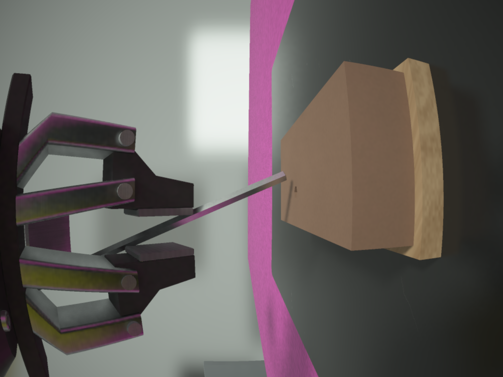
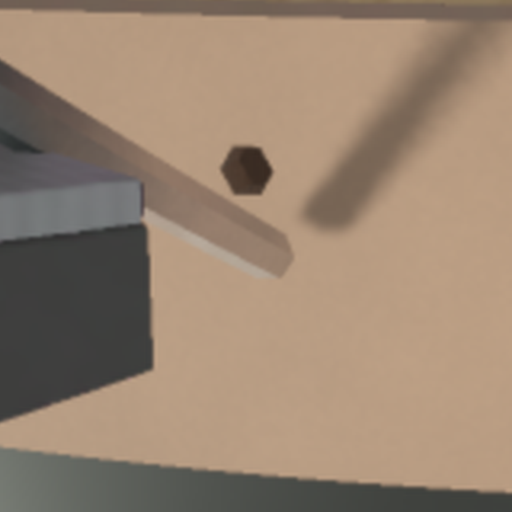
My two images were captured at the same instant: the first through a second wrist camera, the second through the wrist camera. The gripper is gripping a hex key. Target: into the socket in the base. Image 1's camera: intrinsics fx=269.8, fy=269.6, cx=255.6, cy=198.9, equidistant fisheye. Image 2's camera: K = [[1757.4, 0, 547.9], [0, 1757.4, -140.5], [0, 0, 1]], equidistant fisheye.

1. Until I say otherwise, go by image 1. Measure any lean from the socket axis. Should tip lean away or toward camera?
toward

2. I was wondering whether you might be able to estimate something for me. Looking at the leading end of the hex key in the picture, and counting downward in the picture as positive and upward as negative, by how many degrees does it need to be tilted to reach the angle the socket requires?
+23°

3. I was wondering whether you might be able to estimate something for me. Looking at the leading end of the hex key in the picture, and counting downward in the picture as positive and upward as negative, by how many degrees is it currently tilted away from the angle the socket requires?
-23°

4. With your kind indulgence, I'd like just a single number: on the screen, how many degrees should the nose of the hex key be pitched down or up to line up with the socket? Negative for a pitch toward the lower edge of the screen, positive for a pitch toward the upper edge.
-23°

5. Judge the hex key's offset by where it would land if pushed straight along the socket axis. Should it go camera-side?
Yes.

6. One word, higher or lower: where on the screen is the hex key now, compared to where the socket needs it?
higher

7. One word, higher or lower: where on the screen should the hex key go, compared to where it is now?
lower
